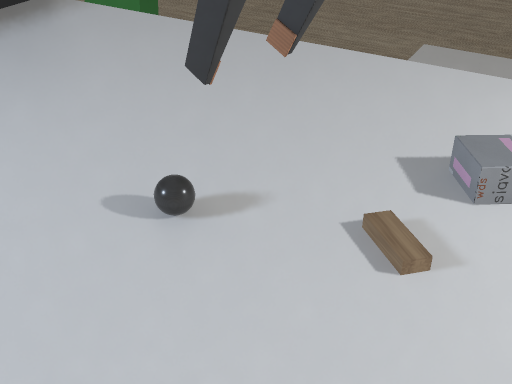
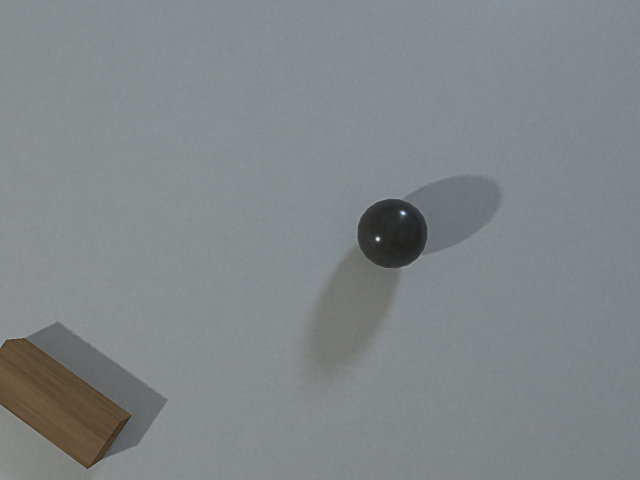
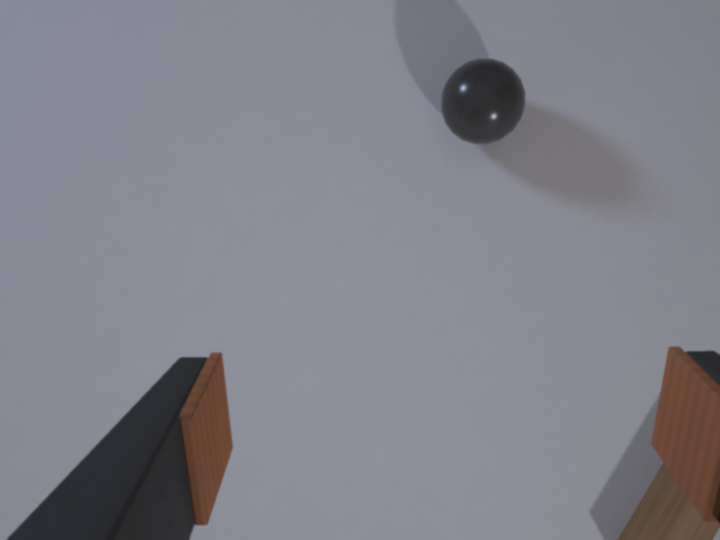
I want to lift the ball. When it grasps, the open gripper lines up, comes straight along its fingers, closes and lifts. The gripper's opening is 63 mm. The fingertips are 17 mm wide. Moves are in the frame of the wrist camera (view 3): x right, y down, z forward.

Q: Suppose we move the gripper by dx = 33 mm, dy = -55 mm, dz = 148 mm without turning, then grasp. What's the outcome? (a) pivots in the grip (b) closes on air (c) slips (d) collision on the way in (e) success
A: b

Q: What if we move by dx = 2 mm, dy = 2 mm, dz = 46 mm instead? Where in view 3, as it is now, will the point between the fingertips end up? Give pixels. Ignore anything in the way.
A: (424, 363)

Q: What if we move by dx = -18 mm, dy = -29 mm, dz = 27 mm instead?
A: (329, 216)
